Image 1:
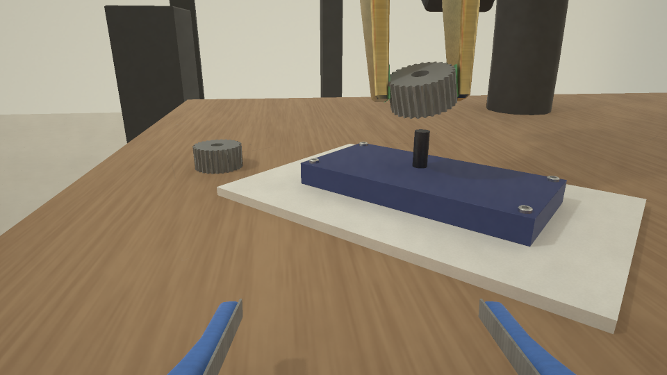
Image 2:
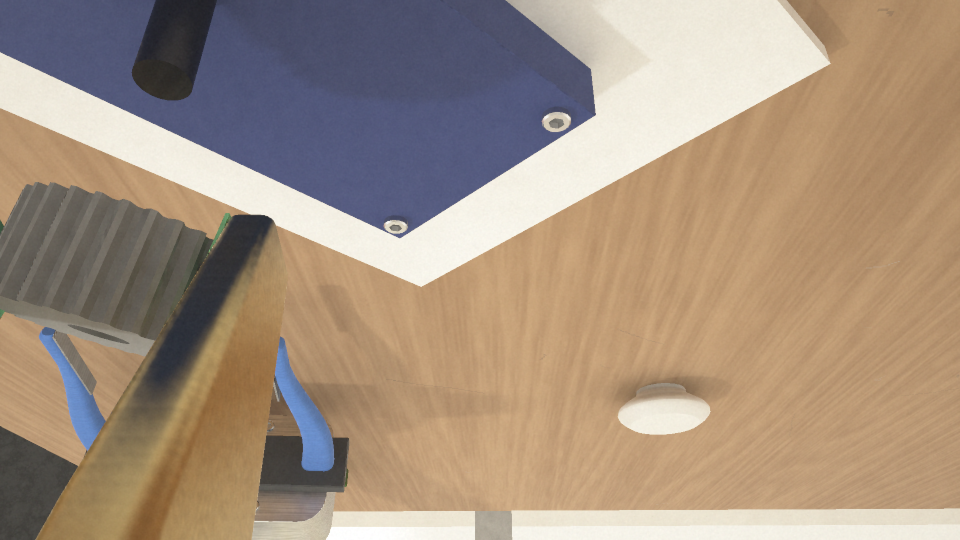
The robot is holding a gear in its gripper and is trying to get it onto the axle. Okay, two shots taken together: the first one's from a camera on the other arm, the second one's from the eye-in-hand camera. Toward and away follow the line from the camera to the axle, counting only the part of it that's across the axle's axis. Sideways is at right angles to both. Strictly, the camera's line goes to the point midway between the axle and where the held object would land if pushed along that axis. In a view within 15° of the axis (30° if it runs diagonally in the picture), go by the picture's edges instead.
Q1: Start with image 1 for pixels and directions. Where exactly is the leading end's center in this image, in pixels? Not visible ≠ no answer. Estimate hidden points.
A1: (423, 104)

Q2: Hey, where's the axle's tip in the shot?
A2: (422, 130)

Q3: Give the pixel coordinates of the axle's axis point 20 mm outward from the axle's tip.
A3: (425, 93)

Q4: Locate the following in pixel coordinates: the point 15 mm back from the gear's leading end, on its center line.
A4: (420, 75)

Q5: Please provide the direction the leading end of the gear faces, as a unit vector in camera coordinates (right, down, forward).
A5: [0.22, 0.83, 0.52]

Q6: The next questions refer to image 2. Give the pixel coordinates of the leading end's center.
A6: (142, 234)

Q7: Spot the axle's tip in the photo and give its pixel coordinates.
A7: (162, 80)

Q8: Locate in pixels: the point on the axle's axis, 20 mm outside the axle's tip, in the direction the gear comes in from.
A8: (128, 193)

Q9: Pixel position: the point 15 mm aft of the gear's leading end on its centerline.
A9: (101, 328)

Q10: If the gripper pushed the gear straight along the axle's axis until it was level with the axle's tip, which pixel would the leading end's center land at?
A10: (166, 147)

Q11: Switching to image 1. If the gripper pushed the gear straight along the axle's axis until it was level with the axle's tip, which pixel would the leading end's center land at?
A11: (421, 137)

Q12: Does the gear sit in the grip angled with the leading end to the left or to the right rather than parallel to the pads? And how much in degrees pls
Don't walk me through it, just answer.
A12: right, 13.8 degrees

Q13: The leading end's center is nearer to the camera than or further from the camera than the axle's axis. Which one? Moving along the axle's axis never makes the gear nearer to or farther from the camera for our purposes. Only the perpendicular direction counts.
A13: nearer

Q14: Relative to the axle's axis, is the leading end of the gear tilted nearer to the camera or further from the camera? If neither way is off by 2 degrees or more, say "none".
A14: further

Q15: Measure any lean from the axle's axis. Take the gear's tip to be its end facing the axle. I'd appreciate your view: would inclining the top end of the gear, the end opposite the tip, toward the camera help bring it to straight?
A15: No

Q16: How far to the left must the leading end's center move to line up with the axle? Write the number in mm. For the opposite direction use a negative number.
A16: 0
